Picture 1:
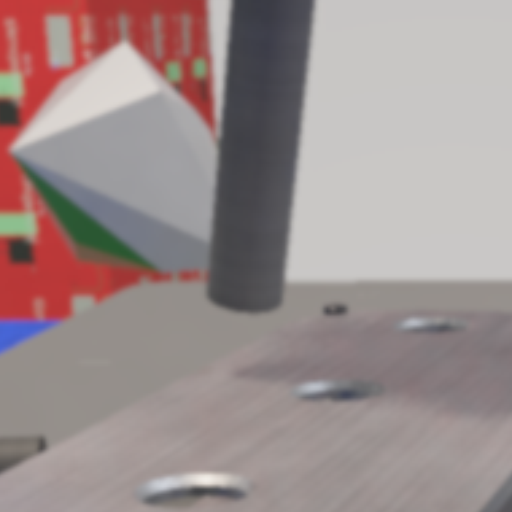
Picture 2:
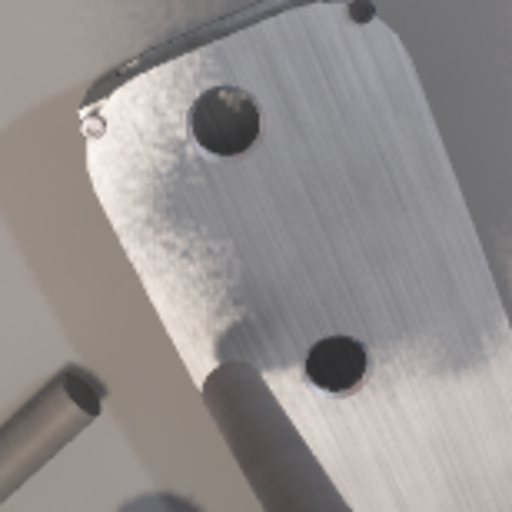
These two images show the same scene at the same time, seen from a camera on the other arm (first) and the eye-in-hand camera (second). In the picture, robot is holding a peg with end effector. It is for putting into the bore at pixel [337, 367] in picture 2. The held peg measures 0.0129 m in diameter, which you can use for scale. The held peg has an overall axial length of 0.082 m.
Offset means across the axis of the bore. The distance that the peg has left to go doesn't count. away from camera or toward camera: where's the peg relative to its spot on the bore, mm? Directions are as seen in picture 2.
toward camera, 6.7 mm
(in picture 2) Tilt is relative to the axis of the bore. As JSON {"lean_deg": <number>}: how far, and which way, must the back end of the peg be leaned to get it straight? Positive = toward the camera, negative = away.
{"lean_deg": 7}
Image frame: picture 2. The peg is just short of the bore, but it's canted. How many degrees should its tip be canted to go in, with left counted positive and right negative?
-15°
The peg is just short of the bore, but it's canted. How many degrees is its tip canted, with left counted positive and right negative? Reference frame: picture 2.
+15°
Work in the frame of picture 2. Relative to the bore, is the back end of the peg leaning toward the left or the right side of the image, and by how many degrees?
Toward the right side, 15 degrees
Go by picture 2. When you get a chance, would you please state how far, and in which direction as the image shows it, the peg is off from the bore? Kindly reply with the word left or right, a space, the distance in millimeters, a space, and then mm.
left 22.3 mm
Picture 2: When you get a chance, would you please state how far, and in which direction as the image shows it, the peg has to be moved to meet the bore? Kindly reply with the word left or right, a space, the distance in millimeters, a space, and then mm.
right 22.3 mm
